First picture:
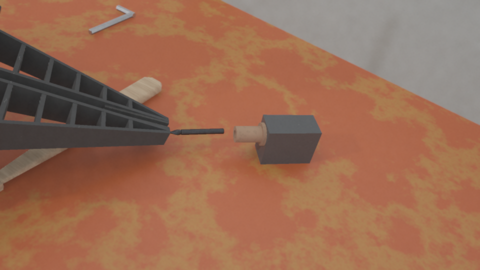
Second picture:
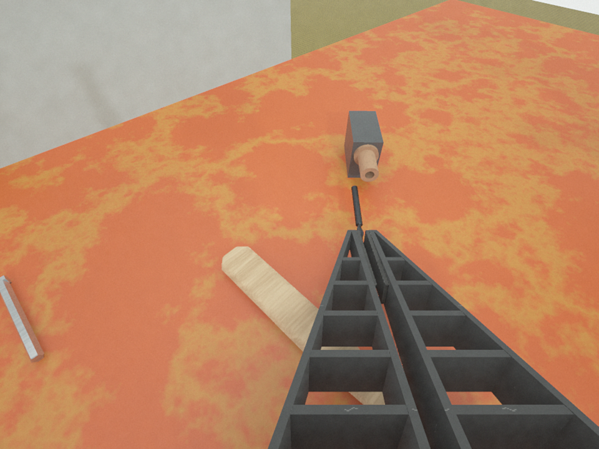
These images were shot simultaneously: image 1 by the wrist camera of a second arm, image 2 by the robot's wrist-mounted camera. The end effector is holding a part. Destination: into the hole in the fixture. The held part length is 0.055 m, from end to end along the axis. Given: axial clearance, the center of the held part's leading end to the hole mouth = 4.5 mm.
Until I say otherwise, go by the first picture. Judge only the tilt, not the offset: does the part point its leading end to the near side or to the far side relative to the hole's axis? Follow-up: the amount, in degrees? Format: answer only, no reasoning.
Near side, 1 degree
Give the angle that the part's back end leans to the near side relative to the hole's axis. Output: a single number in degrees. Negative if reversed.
-1
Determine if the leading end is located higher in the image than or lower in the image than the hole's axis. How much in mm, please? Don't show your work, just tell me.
Higher, 2 mm
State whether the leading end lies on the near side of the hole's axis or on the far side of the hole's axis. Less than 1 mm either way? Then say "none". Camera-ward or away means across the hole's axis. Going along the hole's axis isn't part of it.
Far side
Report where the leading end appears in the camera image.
(223, 131)
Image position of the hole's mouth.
(234, 134)
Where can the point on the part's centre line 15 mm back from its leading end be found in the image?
(198, 131)
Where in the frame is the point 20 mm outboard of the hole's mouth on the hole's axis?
(199, 134)
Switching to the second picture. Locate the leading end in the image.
(354, 187)
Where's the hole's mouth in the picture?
(369, 175)
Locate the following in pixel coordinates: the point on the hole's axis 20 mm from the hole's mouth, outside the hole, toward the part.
(374, 203)
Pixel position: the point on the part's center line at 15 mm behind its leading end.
(357, 209)
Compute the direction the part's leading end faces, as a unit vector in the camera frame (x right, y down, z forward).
[0.02, -0.79, 0.61]
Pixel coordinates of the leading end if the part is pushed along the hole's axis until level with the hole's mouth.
(353, 181)
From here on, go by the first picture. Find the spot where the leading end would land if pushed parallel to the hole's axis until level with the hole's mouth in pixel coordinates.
(231, 131)
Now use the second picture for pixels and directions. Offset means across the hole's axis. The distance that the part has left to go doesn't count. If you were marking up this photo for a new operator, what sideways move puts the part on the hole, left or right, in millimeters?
Right, 8 mm
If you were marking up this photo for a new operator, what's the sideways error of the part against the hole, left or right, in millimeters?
Left, 8 mm
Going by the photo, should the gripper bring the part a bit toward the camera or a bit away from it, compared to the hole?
A bit toward the camera, 2 mm.
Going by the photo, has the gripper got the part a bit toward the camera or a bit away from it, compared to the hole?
A bit away from the camera, 2 mm.
